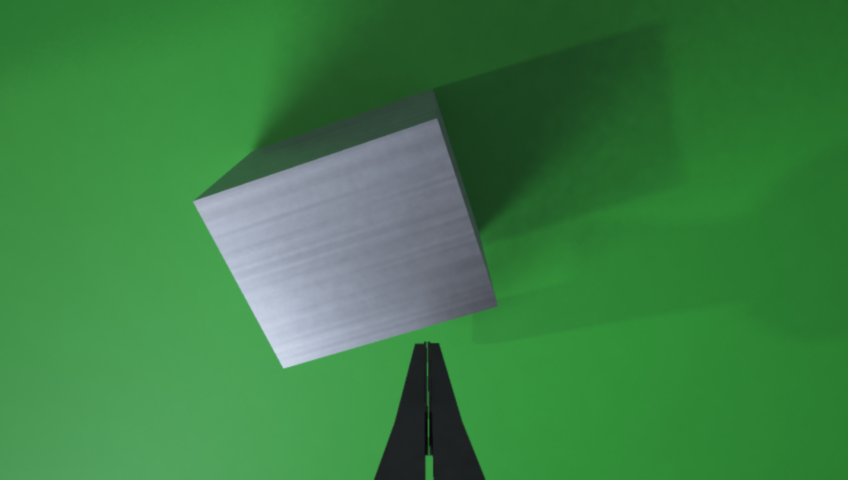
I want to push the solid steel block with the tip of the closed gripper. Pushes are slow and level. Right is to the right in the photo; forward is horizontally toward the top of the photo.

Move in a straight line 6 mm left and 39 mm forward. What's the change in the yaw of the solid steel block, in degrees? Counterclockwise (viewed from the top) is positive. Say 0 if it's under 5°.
9
